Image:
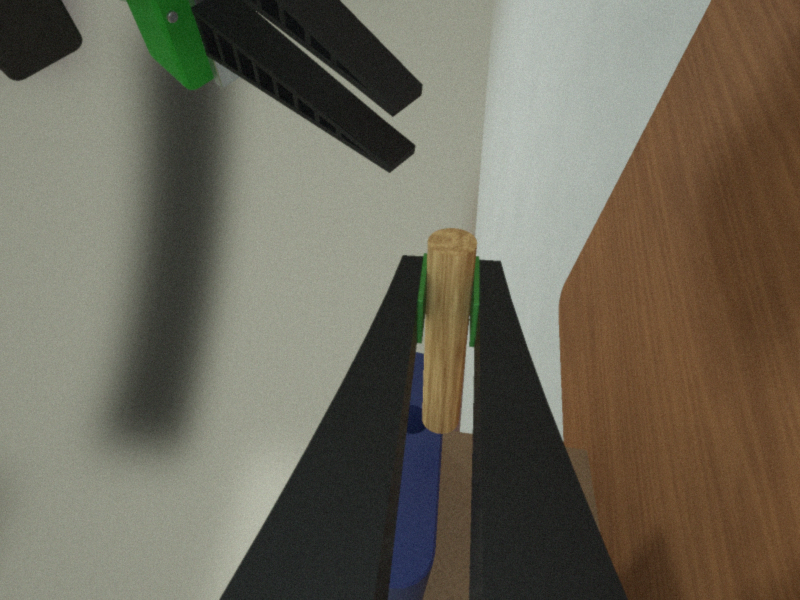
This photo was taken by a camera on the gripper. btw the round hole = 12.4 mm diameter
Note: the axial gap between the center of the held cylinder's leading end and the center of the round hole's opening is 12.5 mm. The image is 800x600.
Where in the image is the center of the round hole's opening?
(411, 419)
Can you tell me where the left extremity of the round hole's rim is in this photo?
(394, 415)
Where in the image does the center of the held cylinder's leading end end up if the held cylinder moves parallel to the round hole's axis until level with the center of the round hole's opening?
(435, 439)
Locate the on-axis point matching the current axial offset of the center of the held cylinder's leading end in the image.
(414, 397)
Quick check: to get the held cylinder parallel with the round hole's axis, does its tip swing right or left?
left
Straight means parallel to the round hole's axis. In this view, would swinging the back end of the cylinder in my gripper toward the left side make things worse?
Yes
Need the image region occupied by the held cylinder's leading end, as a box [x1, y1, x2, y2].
[422, 403, 458, 433]
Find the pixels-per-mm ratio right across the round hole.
2.8
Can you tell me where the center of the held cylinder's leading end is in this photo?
(440, 418)
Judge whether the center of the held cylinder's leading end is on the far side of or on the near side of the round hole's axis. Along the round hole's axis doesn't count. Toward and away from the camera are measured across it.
near side
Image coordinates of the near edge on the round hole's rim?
(408, 433)
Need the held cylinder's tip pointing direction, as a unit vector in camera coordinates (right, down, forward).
[0.02, 0.75, 0.67]
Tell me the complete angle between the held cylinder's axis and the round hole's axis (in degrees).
5
